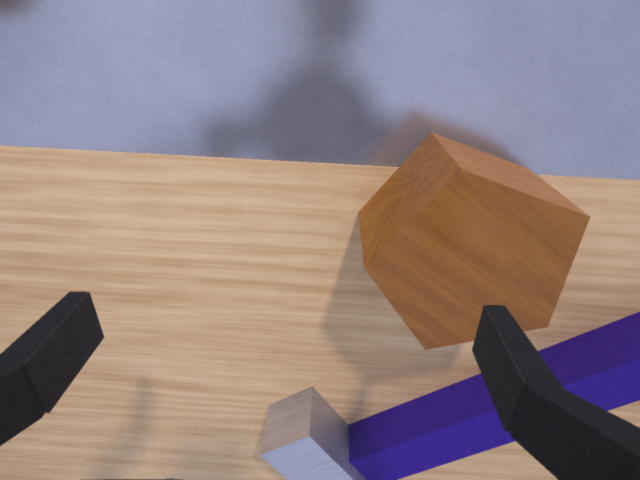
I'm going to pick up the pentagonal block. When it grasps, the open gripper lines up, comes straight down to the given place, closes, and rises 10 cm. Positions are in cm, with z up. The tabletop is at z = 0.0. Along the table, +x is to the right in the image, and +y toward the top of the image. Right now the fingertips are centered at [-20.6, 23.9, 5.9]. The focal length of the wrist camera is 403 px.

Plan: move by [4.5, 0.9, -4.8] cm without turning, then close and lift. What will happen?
It's held firmly, and lifts cleanly.

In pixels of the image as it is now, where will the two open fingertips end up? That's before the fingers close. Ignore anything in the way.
[299, 201] and [578, 208]

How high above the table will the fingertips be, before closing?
1.2 cm
